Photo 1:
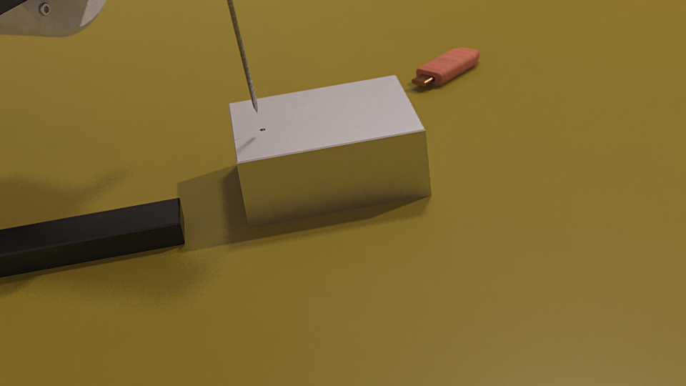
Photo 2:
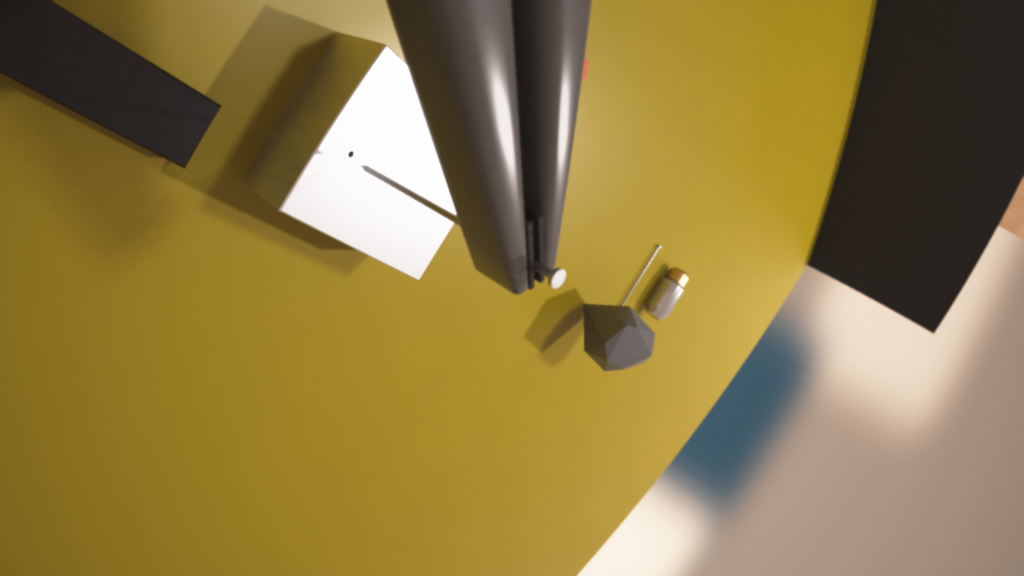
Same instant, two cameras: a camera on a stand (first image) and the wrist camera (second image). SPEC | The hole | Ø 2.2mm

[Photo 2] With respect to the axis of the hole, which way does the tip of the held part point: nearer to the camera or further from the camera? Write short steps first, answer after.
If it were straight, the held part would be seen about 40° from end-on
It's seen about 36° from end-on
Its rear end leans 40 - 36 = 4° nearer to the camera, so its tip points further from the camera
Final answer: further
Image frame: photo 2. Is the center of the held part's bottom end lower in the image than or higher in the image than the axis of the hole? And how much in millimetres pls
1.4 mm lower
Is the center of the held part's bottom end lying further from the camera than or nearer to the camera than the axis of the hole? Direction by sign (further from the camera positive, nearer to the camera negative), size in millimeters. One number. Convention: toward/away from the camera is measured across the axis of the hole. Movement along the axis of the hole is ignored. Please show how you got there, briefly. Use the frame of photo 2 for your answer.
Photo 2: tip at (360, 165), hole at (351, 154)
Photo 1: tip at (257, 113), hole at (262, 129)
Let g be the gap along the axis, d the offset away from photo 2's camera, and s the offset downward in photo 2
s ≈ 1.4 mm
In photo 2 it looks 3.9 mm out along the axis: 0.62 g + 0.78 d - 0.01 s = 3.9
In photo 1 it looks 6.3 mm out along the axis: 0.91 g + 0.03 d - 0.41 s = 6.3
Solving: g = 7.6 mm, d = -1.0 mm
Final answer: -1.0
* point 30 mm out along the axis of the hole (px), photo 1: (249, 53)
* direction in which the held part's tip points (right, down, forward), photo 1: [0.18, 0.85, 0.49]
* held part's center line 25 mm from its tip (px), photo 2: (413, 195)
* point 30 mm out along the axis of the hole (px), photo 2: (416, 190)
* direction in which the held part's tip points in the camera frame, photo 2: [-0.70, -0.44, 0.57]
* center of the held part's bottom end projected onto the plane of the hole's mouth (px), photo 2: (346, 157)
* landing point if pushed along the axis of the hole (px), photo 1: (260, 131)
